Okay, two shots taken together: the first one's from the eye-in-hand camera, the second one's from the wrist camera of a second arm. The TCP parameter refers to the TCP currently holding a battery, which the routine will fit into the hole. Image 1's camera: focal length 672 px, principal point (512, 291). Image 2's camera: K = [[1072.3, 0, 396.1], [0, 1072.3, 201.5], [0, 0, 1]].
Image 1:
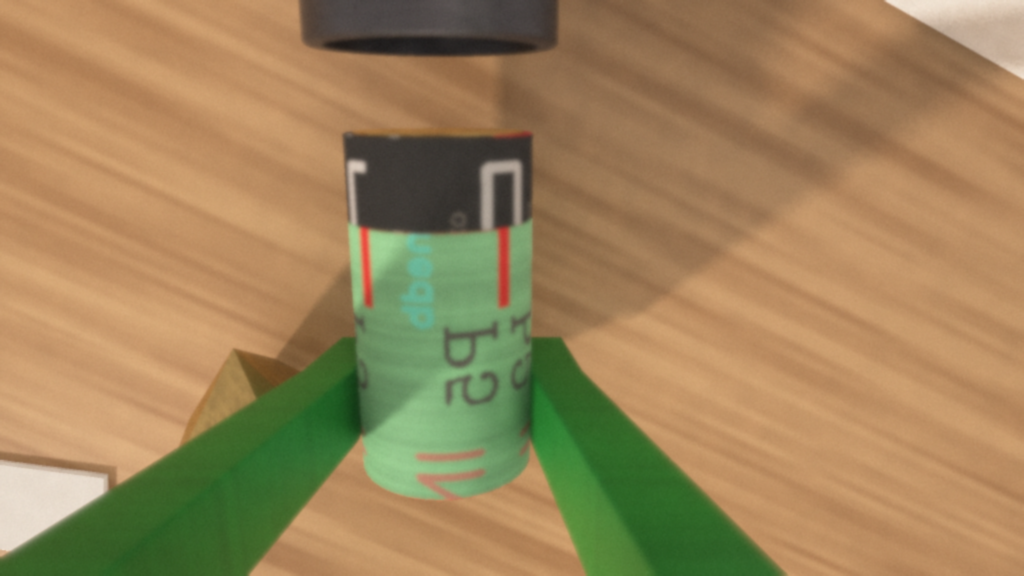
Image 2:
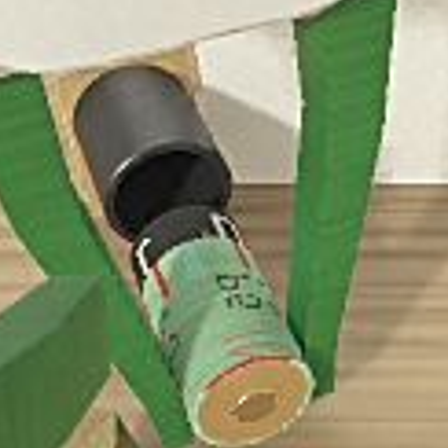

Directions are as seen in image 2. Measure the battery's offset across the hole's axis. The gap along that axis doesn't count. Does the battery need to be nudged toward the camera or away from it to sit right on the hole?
Toward it
